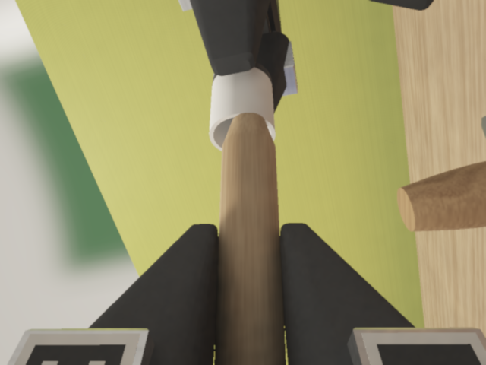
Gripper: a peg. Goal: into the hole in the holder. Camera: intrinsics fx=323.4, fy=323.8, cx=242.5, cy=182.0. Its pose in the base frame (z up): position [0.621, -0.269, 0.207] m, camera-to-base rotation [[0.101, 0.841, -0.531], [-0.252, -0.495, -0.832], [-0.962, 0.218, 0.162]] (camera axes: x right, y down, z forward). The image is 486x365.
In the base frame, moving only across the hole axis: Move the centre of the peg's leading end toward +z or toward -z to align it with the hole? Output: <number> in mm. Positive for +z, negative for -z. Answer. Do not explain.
4

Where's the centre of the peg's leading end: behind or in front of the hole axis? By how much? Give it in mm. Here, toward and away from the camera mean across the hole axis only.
In front, 10 mm

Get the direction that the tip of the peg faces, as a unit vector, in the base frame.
[-0.99, 0.08, -0.13]

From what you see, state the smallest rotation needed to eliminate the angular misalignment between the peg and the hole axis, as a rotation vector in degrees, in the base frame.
[0, 2, 5]

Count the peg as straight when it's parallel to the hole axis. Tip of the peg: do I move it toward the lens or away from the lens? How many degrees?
Away from the lens, 5°

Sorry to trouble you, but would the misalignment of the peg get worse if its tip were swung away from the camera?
No

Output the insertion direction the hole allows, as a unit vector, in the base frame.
[-0.99, 0.00, -0.10]
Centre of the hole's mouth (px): (242, 136)
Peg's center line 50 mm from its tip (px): (249, 304)
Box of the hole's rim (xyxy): [213, 116, 271, 153]
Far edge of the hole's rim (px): (242, 153)
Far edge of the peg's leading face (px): (248, 132)
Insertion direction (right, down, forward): [0.00, -0.86, 0.51]
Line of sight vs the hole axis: 51 degrees
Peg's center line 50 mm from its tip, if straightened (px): (251, 301)
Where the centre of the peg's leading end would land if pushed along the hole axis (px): (248, 115)
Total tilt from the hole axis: 5 degrees
